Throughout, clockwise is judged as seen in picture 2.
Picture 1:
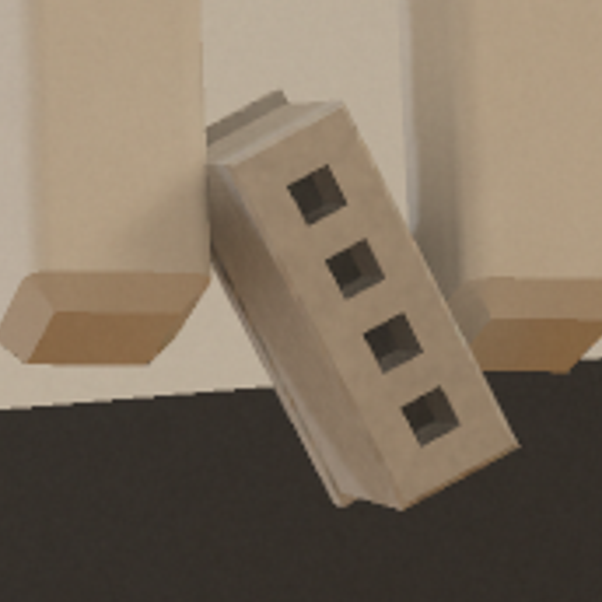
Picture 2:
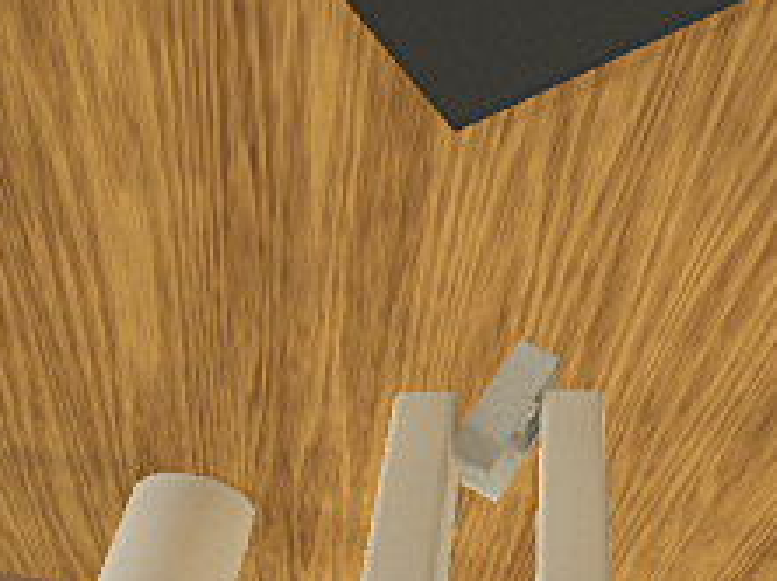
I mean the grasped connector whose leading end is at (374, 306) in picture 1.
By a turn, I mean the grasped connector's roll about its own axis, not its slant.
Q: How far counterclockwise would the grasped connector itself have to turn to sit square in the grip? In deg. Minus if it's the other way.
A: 29
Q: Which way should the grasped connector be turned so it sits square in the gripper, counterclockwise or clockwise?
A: counterclockwise
